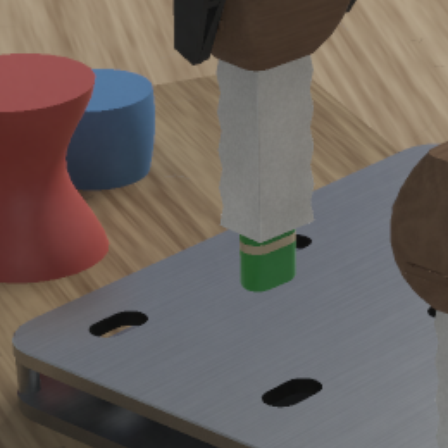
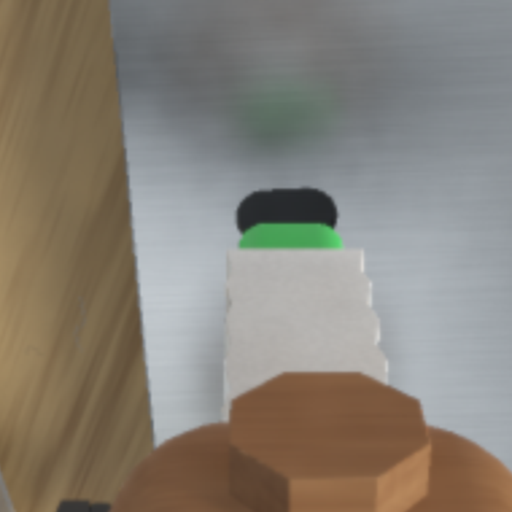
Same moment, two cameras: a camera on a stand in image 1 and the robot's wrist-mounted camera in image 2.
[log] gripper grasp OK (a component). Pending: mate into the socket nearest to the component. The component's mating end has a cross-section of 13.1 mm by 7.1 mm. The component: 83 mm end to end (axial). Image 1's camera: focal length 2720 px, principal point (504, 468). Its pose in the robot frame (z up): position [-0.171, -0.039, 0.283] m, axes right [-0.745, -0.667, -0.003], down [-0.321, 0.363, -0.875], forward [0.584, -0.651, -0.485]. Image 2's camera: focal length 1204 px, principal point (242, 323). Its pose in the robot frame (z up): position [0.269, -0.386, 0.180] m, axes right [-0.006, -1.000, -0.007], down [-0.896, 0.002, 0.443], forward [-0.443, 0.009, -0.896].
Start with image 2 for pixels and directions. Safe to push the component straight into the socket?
Not yet. Swing the component's back end 2.2° toward the camera, pivoting on its tip. Turn it 3.0° counterclockwise, as seen from its back end. Move the component 5 mm away from the camera. Then slide it straight in.
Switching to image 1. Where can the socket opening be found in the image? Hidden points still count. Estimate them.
(292, 392)
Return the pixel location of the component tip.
(268, 280)
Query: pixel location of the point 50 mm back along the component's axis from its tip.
(264, 55)
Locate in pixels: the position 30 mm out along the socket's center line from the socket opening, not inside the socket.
(286, 263)
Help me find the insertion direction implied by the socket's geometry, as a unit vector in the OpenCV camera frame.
[0.00, 0.87, 0.48]
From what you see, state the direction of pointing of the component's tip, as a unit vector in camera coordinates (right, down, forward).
[-0.03, 0.86, 0.50]
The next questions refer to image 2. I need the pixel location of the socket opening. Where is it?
(286, 217)
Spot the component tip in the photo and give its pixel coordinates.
(290, 248)
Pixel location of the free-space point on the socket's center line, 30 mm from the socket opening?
(292, 306)
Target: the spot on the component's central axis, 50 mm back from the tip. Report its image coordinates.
(310, 486)
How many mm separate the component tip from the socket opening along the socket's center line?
25 mm
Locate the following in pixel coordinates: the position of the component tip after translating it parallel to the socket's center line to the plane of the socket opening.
(285, 181)
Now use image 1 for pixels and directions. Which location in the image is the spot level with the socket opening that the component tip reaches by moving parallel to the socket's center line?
(273, 384)
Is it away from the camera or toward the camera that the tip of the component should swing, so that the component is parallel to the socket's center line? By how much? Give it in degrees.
Toward, 1.3°
